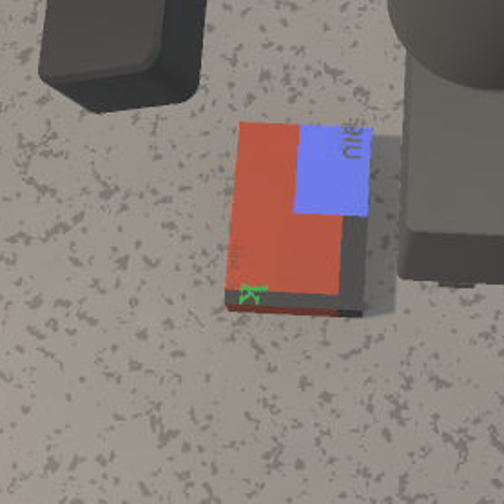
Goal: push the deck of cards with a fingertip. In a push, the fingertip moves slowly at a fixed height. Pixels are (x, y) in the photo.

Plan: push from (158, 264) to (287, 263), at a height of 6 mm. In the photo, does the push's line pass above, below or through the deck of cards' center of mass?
Below it

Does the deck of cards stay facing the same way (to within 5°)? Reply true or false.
false
